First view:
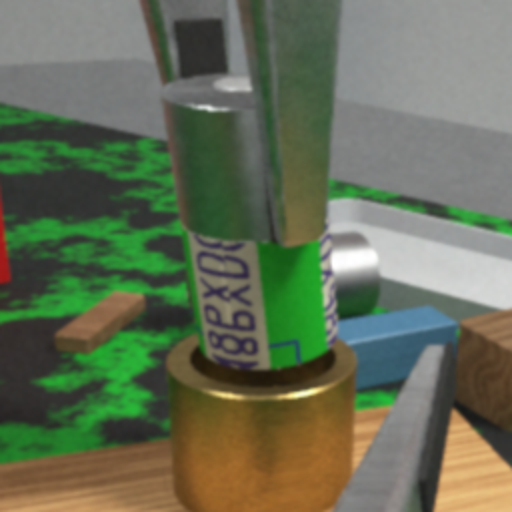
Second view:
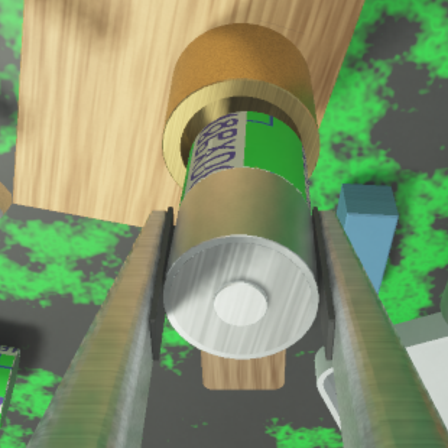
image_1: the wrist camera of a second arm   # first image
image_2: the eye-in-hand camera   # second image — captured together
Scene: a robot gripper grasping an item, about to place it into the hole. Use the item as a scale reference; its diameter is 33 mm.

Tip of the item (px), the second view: [247, 165]
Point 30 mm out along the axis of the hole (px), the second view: [240, 216]
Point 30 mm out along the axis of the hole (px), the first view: [264, 240]
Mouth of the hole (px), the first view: [264, 356]

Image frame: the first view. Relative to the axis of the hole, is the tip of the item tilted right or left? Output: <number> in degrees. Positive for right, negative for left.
5

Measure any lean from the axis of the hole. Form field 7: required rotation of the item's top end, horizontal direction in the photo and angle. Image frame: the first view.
Right, 5°
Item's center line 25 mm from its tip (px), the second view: [245, 211]
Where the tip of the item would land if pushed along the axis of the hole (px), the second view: [247, 157]
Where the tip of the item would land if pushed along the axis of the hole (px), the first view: [270, 351]
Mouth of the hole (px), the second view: [241, 150]

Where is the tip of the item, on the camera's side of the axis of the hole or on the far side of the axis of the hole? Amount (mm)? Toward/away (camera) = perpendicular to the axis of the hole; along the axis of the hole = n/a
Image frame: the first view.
3 mm to the far side

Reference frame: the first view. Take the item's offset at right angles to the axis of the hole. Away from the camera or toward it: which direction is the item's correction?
Toward the camera.
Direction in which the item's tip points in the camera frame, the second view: [0.03, -0.53, 0.85]
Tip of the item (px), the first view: [270, 337]
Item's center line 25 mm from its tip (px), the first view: [259, 243]

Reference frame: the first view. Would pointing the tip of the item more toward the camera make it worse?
No

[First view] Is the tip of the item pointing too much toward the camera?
No
